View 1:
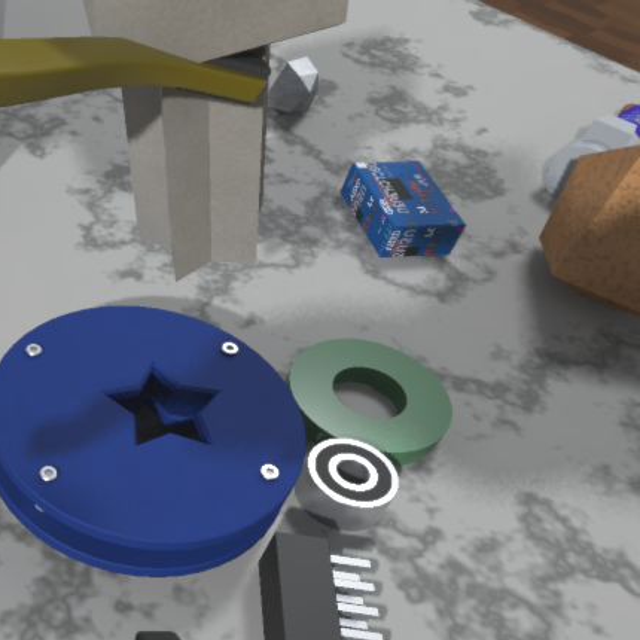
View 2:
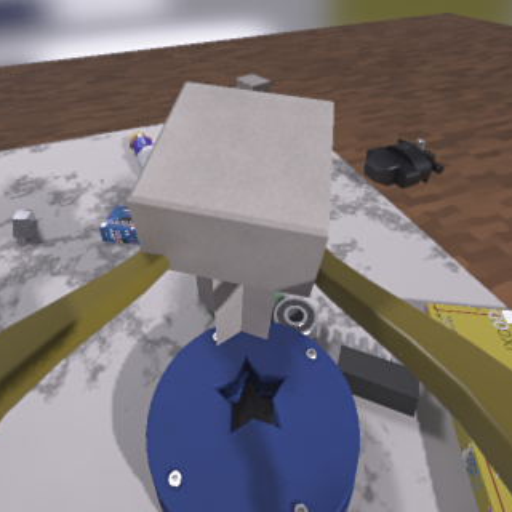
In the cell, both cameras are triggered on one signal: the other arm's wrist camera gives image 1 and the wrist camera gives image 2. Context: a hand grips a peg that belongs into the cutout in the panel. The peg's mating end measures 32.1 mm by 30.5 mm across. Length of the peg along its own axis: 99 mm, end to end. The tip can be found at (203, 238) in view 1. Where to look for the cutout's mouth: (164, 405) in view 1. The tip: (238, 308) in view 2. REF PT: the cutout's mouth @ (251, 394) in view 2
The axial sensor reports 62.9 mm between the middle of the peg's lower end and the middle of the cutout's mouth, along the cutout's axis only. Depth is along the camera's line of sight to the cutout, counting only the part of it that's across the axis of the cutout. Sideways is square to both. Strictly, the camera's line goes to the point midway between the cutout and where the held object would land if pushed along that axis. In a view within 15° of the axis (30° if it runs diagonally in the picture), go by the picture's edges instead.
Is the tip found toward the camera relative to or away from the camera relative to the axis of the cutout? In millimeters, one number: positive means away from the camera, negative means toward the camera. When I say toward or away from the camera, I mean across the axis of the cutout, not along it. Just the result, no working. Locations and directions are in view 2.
-1.6

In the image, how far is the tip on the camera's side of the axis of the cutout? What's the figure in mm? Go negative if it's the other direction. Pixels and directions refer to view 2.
1.6

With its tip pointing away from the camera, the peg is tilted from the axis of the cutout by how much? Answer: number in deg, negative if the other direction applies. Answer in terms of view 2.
18

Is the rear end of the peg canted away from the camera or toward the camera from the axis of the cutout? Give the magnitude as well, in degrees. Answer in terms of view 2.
toward, 18 deg

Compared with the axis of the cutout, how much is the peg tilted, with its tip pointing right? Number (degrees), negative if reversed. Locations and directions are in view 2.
-3

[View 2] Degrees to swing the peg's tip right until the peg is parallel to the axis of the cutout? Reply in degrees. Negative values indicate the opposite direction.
3

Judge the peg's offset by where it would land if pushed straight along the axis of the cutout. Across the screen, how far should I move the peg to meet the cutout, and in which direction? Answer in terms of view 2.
3.5 mm to the right

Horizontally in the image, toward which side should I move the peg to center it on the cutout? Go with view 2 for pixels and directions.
The right.

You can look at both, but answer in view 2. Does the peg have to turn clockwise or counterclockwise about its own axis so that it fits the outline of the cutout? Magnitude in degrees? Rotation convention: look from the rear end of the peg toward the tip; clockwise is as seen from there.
clockwise, 1 deg
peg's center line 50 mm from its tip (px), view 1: (199, 76)
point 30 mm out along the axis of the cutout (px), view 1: (186, 337)
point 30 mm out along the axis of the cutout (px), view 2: (249, 355)
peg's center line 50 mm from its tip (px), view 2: (240, 246)
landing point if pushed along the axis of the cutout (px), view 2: (244, 398)
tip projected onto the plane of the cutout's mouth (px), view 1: (155, 399)
